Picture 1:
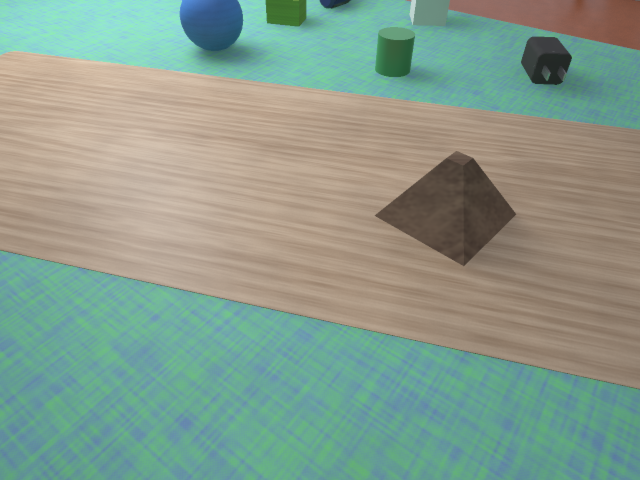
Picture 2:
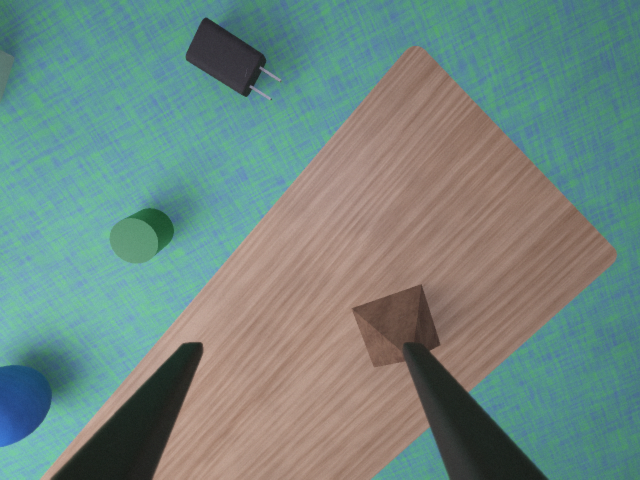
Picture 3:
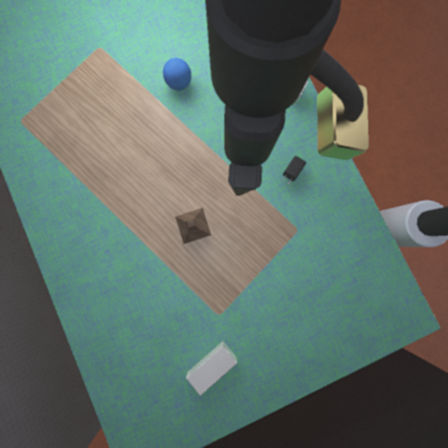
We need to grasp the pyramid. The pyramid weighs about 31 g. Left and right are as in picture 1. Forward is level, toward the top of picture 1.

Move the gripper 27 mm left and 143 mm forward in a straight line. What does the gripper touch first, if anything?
Nothing
